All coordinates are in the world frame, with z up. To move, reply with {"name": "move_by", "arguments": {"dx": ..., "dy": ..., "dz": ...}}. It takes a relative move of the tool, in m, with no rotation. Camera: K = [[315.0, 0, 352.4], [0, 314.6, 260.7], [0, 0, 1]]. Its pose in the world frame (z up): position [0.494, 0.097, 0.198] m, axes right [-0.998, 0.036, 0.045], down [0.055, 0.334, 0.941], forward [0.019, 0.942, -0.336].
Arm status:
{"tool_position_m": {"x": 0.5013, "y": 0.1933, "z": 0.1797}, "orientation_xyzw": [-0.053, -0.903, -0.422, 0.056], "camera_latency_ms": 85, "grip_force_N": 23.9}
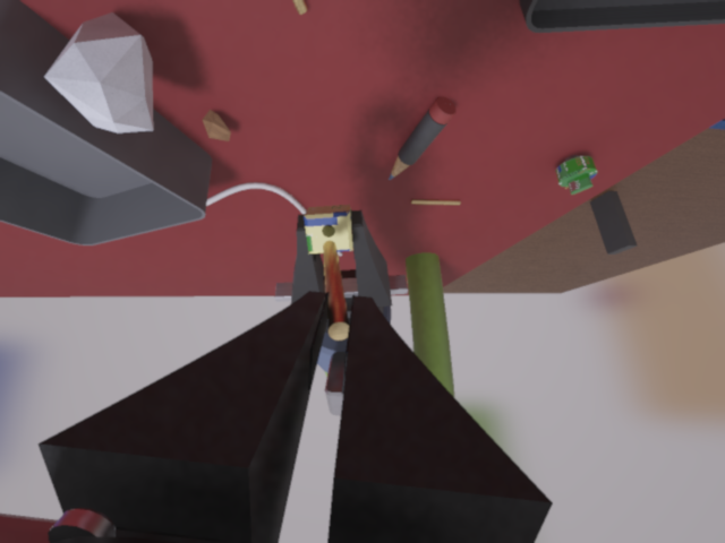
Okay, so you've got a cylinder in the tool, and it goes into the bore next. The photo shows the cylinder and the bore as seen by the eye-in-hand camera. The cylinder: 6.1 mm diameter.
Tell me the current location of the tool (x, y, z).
{"x": 0.5013, "y": 0.1933, "z": 0.1797}

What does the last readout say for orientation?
[-0.053, -0.903, -0.422, 0.056]

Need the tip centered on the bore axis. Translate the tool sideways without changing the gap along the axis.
{"name": "move_by", "arguments": {"dx": 0.0009, "dy": -0.0028, "dz": -0.0033}}

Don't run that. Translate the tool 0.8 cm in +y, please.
{"name": "move_by", "arguments": {"dx": 0.0000, "dy": 0.0080, "dz": 0.0000}}
